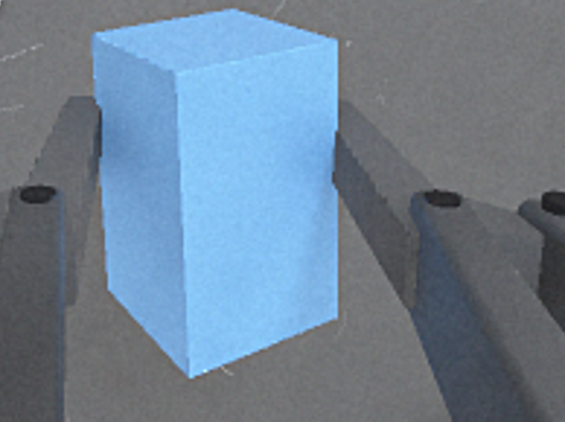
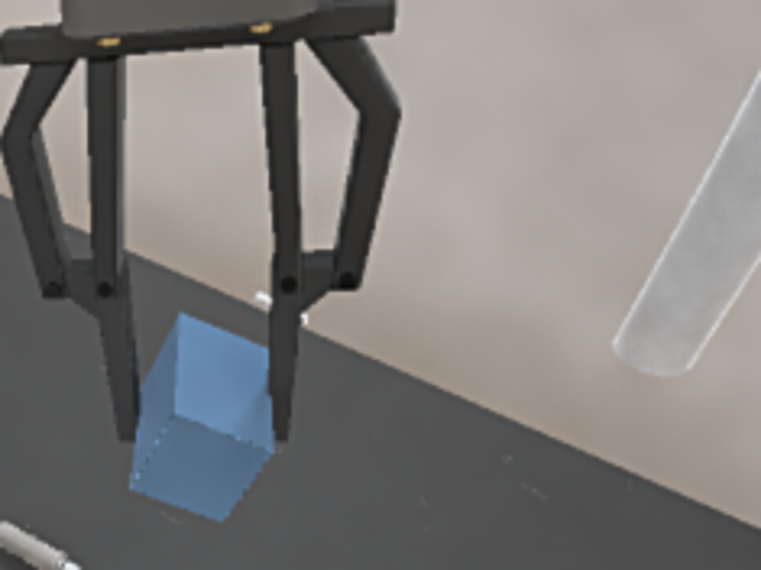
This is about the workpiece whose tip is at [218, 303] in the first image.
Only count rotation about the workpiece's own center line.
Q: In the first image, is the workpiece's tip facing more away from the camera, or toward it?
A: Away
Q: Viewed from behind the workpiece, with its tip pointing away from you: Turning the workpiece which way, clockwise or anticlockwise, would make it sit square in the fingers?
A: Clockwise
